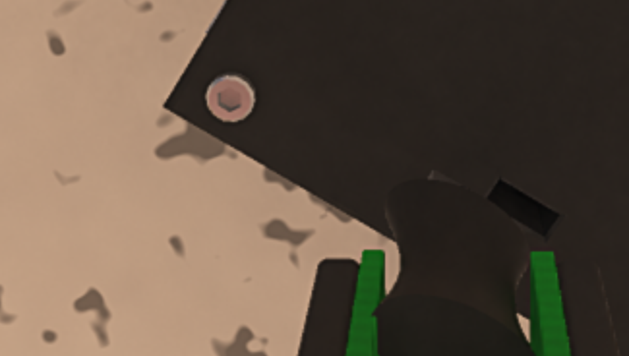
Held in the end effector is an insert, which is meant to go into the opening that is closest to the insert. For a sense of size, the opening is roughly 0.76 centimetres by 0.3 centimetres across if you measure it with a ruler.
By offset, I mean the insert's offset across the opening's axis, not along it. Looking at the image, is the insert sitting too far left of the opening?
Yes

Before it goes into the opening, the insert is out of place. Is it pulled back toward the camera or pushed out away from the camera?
Pulled back
